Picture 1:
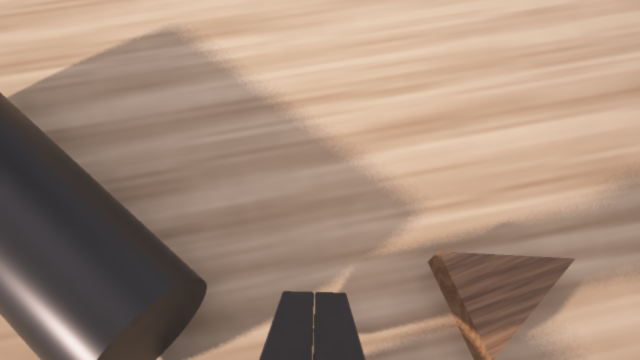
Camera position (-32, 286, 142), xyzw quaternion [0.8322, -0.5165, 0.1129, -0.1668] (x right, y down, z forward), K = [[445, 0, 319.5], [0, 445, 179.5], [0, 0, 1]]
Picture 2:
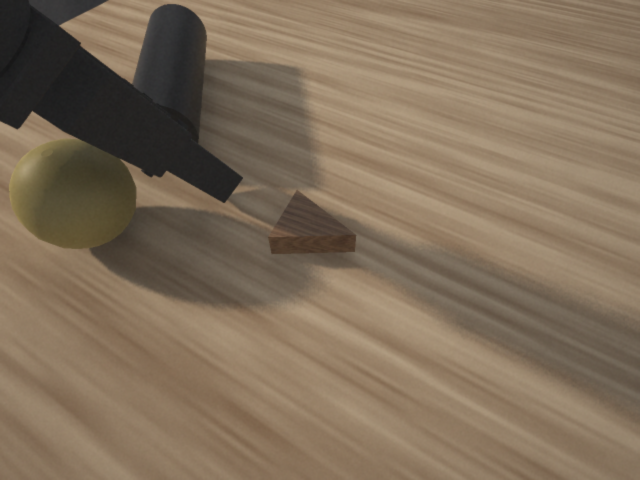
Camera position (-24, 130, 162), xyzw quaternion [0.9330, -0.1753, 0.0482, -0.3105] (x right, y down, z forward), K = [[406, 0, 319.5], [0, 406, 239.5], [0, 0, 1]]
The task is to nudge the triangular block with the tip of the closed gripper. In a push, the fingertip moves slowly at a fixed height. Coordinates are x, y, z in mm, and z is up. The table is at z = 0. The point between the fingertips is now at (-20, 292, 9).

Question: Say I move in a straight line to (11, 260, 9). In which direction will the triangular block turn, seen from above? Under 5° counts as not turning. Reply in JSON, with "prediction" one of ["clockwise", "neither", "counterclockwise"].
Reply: {"prediction": "clockwise"}

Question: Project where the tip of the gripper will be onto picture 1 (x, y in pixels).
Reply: (453, 271)

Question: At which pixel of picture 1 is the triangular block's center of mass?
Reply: (493, 292)

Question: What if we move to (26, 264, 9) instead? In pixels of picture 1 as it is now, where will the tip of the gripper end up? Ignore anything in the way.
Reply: (458, 225)

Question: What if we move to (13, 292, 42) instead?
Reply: (374, 179)
